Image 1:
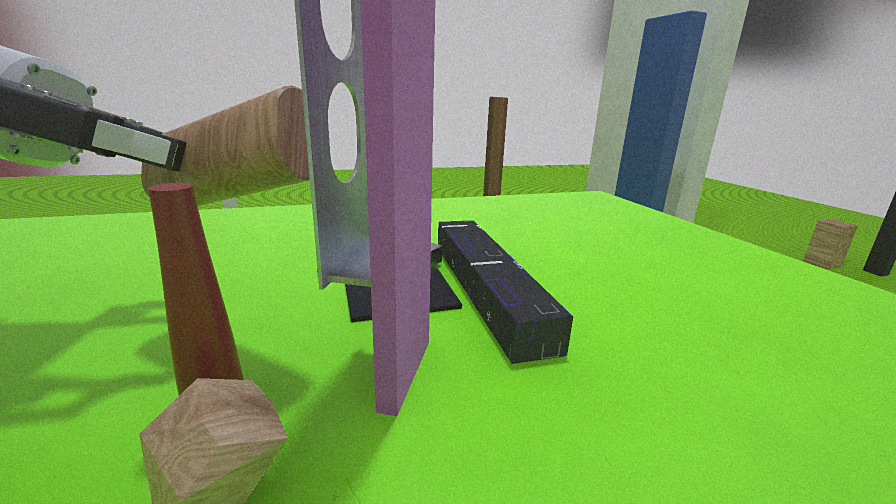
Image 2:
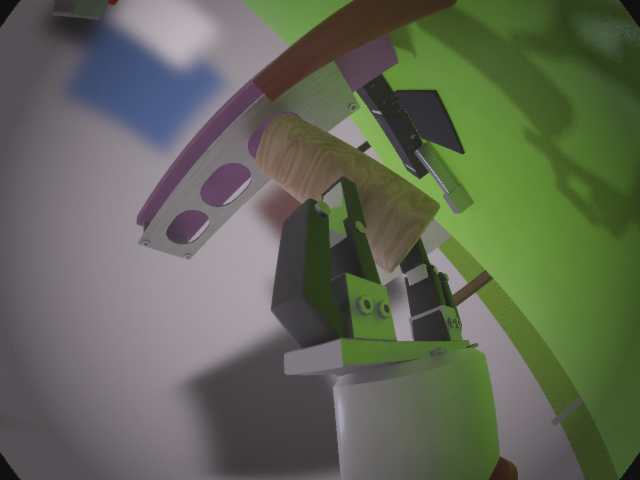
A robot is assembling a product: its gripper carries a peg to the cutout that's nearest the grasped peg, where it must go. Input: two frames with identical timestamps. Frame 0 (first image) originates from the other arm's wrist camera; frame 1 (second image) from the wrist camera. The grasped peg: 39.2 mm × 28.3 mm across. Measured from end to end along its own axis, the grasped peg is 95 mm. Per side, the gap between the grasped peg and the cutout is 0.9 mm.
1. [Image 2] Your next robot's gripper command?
Swing the peg's rear end 19 degrees to the left and 10 degrees toward the viewer, pivoting on its tip. Turn it 26 degrees clockwise, as seen from its rear end. Move the peg 1.6 mm to the right and 6.0 mm away from the viewer. Then guide it straight in.

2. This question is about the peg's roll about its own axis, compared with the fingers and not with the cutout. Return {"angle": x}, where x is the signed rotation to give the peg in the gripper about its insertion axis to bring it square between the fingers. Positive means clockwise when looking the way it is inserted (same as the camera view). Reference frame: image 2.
{"angle": 16}

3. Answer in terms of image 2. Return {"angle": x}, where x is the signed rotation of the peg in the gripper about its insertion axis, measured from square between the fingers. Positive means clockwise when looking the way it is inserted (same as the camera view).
{"angle": -16}
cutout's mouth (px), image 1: [342, 134]
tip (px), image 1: [303, 132]
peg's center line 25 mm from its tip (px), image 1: [262, 145]
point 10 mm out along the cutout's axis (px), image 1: [320, 132]
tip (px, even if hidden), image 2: [276, 143]
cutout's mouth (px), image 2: [276, 137]
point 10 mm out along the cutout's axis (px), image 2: [281, 145]
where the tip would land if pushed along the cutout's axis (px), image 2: [270, 132]
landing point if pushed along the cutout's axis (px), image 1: [335, 134]

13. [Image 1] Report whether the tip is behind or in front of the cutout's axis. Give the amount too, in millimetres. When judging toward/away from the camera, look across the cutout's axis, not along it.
in front, 6.2 mm

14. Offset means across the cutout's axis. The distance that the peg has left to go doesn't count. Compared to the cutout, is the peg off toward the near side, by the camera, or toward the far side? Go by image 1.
Toward the near side, 6.2 mm.
